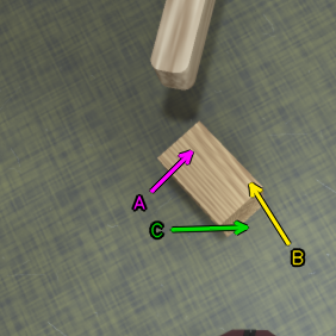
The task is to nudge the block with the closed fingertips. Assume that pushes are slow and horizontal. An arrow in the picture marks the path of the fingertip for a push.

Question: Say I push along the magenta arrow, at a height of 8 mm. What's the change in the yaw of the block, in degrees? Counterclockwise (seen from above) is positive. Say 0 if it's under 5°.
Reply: -34
